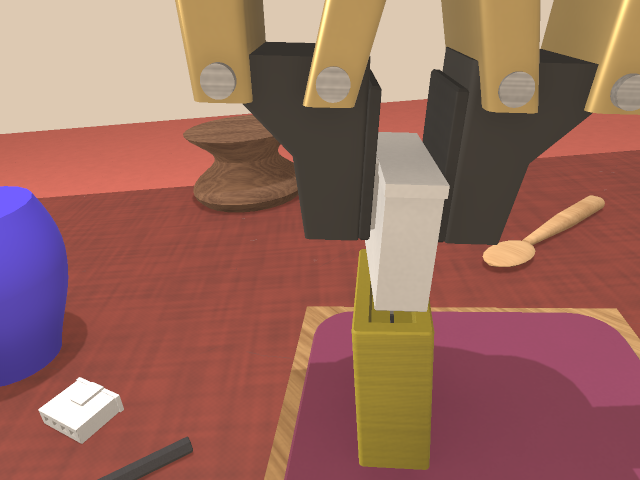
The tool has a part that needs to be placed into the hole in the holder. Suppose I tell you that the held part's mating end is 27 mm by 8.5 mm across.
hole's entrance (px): (391, 284)
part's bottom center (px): (391, 269)
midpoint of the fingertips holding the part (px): (394, 217)
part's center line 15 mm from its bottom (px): (399, 195)
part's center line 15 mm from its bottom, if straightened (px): (390, 195)
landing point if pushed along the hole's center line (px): (391, 308)
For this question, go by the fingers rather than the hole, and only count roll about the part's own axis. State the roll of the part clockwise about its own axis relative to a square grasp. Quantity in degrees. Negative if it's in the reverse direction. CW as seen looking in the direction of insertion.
0.0
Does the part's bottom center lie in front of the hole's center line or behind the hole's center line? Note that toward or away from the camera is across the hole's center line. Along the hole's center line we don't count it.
in front
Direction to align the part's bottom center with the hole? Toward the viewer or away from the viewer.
away
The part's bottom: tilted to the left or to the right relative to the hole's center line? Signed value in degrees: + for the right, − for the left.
-5.8
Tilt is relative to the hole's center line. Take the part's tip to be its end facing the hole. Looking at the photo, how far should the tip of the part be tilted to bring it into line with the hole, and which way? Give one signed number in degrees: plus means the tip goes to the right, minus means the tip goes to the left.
5.8°
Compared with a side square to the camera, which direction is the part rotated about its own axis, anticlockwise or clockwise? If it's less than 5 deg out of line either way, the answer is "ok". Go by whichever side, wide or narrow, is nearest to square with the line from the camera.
anticlockwise
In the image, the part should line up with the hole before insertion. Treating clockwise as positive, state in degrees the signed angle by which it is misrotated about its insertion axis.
-5.8°
